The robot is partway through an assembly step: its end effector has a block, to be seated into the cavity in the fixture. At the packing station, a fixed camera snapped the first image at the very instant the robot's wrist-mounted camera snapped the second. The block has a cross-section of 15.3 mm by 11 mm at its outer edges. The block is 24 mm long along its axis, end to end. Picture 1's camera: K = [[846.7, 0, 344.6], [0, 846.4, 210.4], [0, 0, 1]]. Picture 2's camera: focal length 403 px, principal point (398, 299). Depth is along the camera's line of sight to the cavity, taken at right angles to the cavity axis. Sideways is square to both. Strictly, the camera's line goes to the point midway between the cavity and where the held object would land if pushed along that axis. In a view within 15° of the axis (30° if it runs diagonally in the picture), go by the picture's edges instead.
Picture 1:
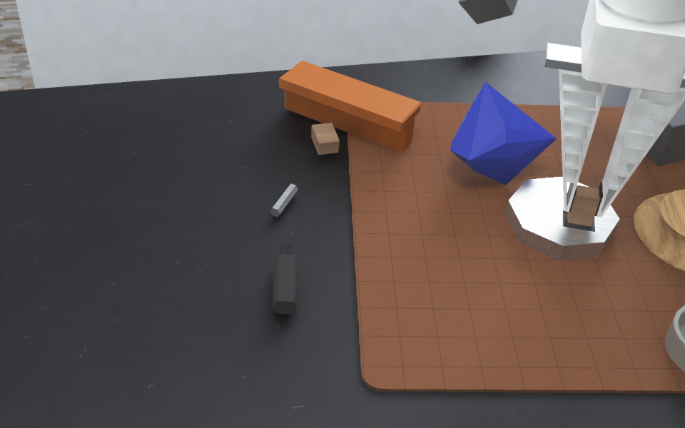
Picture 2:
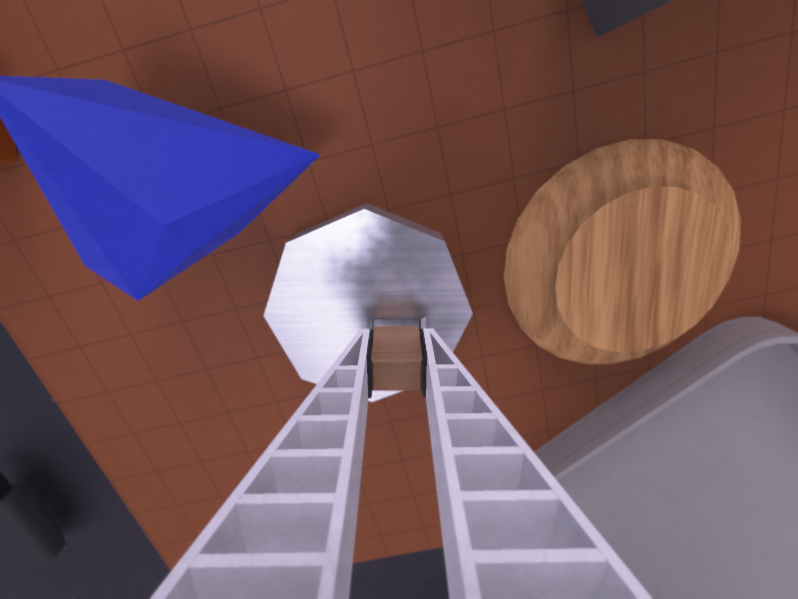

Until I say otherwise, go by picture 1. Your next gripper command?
It's lined up and straight, so slide it straight in.
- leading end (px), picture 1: (579, 219)
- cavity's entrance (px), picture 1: (578, 221)
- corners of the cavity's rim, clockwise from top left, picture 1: (565, 212), (592, 216), (592, 229), (565, 225)
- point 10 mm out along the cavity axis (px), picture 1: (582, 209)
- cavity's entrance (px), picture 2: (396, 338)
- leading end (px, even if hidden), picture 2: (396, 339)
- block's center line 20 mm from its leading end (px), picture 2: (396, 369)
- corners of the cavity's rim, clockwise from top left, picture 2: (371, 321), (421, 321), (420, 353), (372, 354)
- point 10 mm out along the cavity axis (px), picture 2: (396, 351)
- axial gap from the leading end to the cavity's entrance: 1 mm
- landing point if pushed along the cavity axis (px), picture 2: (396, 338)
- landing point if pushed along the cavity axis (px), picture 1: (578, 220)
